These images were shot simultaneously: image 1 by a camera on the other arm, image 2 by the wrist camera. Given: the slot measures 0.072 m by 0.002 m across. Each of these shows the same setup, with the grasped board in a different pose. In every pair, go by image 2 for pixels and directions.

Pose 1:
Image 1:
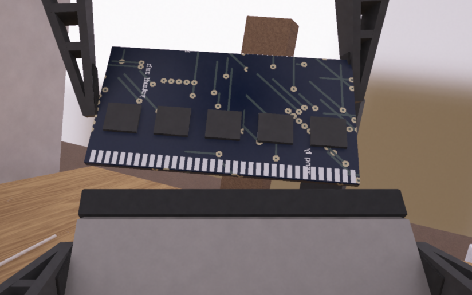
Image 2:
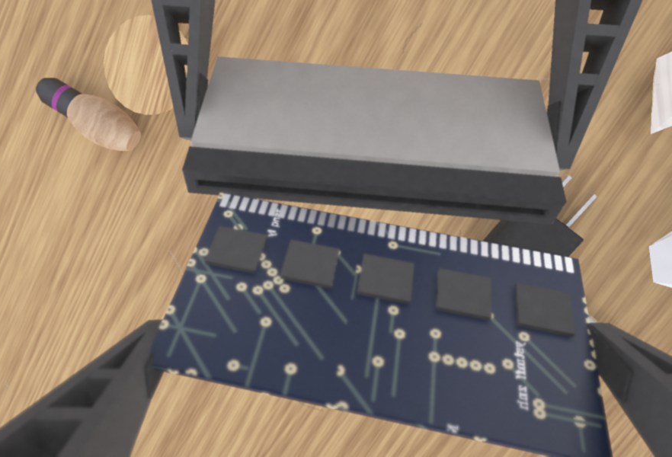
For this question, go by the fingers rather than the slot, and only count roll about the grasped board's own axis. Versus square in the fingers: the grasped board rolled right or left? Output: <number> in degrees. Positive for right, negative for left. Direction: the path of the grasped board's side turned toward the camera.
3.9
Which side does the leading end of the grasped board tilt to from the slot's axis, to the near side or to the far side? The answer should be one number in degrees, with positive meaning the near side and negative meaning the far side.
-7.5
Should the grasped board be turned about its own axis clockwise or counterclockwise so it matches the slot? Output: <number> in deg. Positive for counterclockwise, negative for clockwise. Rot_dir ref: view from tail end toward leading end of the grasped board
1.5
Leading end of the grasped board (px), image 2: [393, 226]

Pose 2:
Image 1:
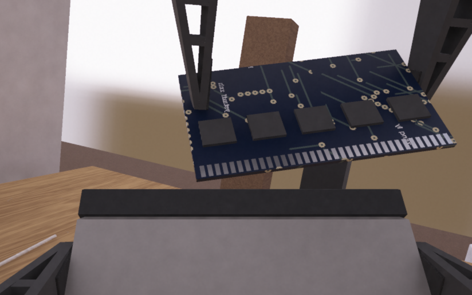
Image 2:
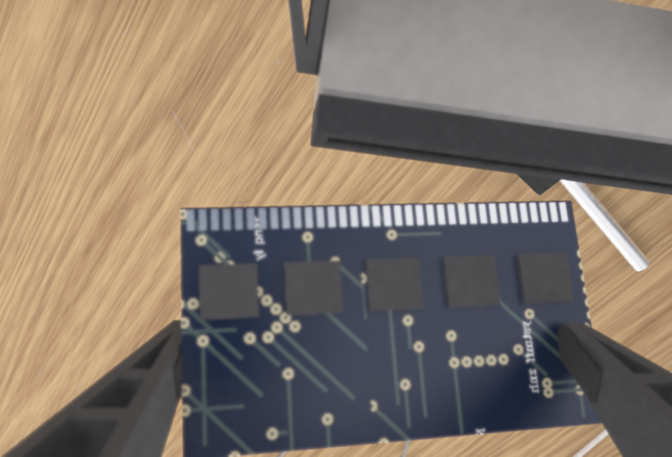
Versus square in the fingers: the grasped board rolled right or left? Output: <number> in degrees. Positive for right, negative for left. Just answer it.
9.4
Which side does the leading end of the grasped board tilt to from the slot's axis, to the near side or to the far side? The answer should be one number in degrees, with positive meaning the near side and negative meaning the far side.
6.1
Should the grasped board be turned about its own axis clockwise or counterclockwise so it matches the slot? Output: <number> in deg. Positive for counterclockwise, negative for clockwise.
0.8
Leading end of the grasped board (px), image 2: [385, 204]

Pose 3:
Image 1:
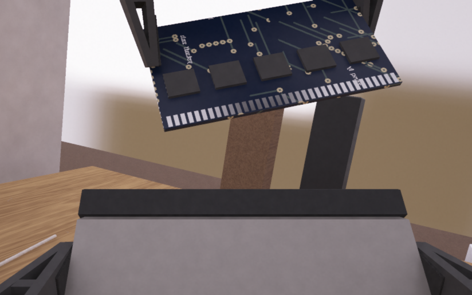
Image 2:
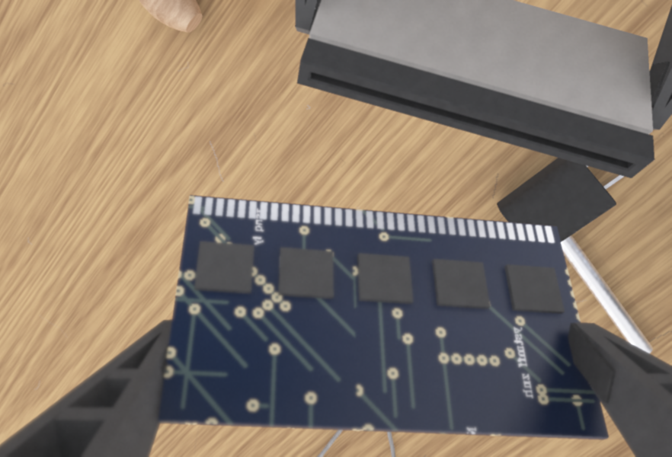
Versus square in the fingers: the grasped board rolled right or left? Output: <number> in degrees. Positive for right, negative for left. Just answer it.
8.8
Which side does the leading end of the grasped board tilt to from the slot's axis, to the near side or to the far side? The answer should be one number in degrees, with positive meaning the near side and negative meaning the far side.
0.0
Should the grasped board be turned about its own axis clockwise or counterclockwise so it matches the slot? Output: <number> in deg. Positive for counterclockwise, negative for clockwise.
0.6
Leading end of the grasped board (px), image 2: [379, 212]

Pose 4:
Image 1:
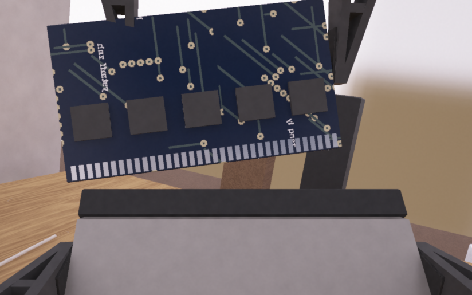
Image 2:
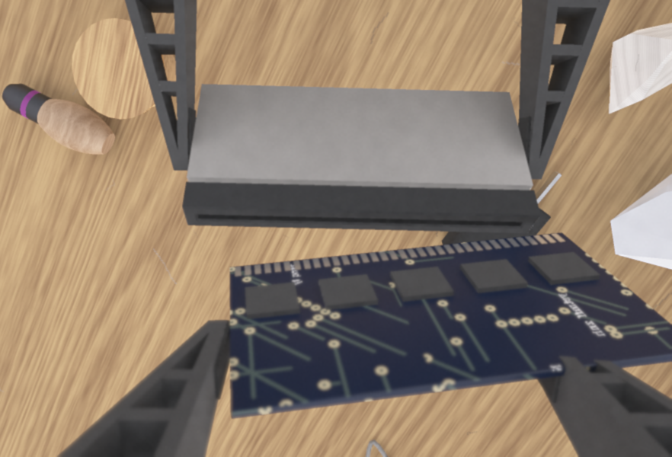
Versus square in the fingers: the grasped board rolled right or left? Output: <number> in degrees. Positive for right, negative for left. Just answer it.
-2.3
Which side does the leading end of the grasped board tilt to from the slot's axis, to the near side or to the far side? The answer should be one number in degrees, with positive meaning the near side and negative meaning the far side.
-30.2
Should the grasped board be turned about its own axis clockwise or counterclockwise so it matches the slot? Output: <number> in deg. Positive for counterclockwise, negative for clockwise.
-2.1
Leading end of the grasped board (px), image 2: [400, 252]

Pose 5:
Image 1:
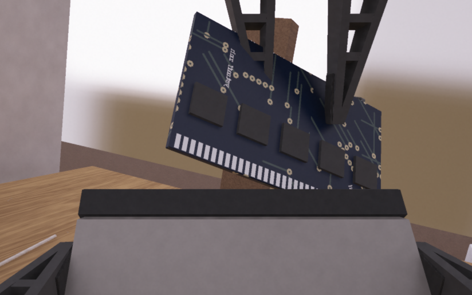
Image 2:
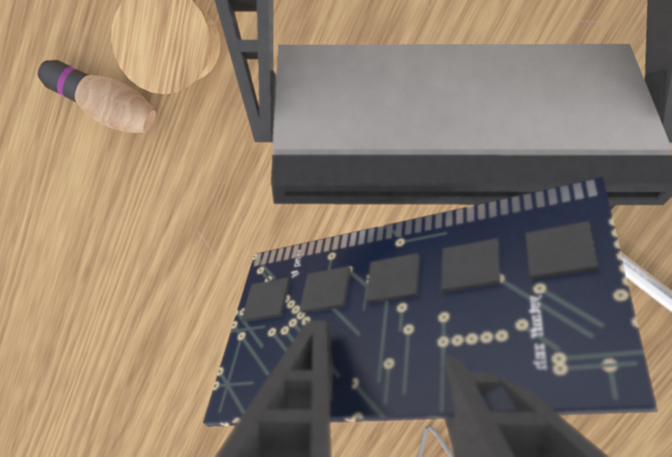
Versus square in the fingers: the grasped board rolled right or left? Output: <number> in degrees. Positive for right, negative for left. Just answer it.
-29.3
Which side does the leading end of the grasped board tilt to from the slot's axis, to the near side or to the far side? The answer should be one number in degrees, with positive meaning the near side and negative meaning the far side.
-12.4
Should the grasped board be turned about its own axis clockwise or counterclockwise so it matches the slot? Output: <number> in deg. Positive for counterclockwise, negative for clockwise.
-30.2
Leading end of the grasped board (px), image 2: [402, 223]

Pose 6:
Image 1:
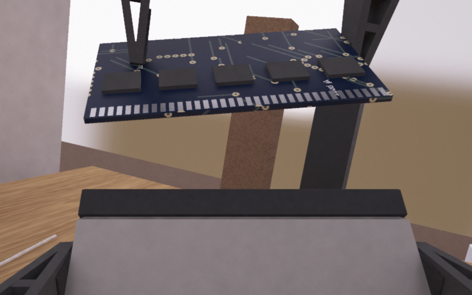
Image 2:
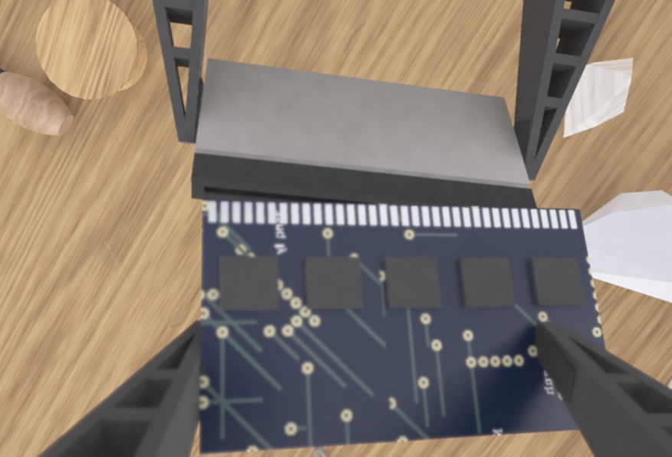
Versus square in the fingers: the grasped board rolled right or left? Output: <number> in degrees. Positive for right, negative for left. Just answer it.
12.2
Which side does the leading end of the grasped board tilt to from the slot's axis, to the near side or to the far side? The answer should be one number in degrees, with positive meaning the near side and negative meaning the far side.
17.8
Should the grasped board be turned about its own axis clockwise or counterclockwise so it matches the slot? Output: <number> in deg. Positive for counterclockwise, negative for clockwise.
1.0
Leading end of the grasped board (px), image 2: [403, 205]
